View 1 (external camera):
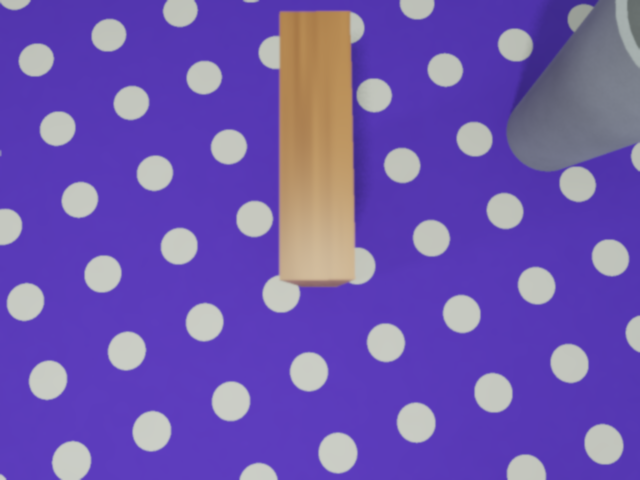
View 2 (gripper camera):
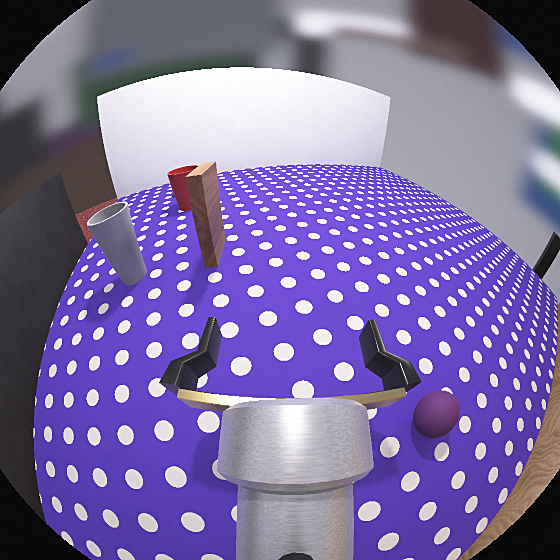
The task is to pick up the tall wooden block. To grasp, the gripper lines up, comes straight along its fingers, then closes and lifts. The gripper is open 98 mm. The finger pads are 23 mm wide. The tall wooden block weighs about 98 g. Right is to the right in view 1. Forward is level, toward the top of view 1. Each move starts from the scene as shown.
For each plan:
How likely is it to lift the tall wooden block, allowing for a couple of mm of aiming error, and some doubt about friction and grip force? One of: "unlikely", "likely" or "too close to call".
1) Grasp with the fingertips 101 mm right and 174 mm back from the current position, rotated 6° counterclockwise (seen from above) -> likely
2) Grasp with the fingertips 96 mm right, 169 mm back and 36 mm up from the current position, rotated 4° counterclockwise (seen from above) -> likely
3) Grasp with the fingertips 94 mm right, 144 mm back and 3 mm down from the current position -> likely
